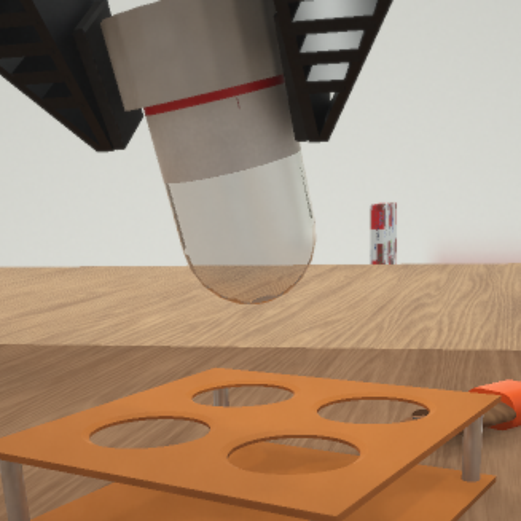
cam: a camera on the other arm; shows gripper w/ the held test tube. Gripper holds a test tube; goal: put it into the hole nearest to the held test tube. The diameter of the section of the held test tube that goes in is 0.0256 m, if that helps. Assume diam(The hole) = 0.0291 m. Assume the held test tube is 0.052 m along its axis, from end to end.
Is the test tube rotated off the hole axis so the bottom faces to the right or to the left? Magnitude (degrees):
right, 11°

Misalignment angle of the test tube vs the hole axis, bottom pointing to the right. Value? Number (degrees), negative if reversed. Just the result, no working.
11

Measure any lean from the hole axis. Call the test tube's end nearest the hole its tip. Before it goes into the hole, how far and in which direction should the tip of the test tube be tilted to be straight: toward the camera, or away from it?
8° toward the camera

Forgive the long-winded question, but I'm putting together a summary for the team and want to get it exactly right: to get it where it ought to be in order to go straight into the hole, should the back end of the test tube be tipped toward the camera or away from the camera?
Away

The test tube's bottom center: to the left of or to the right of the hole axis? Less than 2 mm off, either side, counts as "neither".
left

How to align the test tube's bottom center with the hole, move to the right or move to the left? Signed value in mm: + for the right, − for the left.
5.0

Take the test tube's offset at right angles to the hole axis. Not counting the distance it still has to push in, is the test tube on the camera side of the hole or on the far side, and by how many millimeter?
On the camera side, 6.3 mm.

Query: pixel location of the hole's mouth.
(293, 449)

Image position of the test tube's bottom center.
(263, 299)

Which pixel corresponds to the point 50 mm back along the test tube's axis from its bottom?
(196, 13)

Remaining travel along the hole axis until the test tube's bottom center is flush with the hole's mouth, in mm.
33.2 mm

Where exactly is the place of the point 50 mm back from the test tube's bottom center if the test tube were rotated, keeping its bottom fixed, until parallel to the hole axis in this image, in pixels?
(252, 11)

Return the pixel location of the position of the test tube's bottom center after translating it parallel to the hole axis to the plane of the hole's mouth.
(270, 459)
